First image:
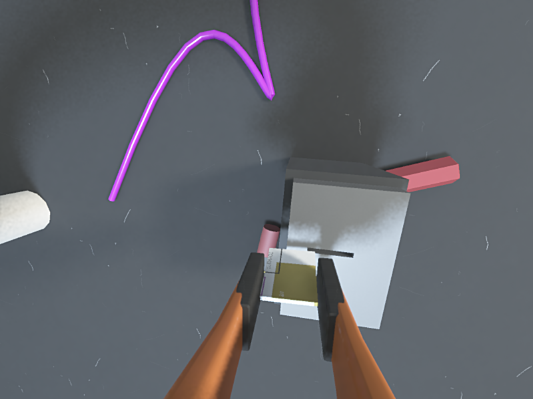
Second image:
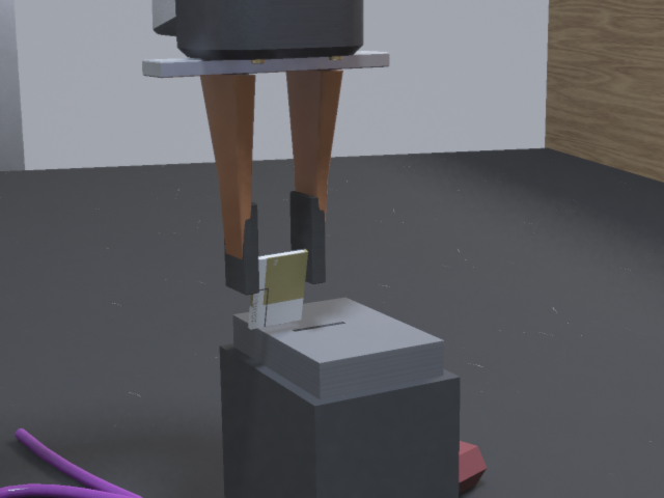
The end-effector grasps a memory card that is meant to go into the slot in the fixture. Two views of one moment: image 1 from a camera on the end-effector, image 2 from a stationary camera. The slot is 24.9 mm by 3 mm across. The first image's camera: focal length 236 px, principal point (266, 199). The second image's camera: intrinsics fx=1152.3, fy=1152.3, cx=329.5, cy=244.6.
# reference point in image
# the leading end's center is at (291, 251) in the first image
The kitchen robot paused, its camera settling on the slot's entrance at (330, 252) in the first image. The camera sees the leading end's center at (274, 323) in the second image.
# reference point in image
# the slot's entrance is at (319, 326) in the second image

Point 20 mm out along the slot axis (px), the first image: (336, 272)
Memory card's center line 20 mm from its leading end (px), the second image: (278, 280)
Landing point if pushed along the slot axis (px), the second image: (275, 333)
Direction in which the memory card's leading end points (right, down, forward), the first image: [0.14, -0.47, 0.87]
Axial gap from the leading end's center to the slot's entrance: 4 mm
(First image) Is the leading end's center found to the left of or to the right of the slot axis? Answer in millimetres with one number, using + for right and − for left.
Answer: -20
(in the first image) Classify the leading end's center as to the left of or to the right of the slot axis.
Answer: Left
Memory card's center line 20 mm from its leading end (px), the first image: (289, 279)
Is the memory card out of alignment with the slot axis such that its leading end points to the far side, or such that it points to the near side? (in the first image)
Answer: Near side
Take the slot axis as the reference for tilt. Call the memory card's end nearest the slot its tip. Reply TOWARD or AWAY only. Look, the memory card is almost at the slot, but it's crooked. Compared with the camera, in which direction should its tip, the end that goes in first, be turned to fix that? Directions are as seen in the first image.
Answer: AWAY
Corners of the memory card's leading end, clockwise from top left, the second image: (248, 327), (298, 317), (301, 320), (250, 329)
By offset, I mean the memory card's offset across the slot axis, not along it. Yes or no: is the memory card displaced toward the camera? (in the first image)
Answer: Yes
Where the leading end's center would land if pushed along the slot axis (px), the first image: (292, 247)
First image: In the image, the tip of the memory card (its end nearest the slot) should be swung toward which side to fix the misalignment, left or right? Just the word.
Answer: left
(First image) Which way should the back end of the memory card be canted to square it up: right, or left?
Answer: It should be canted right.
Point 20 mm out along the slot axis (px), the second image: (318, 280)
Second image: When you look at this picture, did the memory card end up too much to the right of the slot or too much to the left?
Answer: left
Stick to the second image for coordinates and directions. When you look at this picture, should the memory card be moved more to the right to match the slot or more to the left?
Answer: right
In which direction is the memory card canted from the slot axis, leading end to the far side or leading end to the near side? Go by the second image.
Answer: Far side
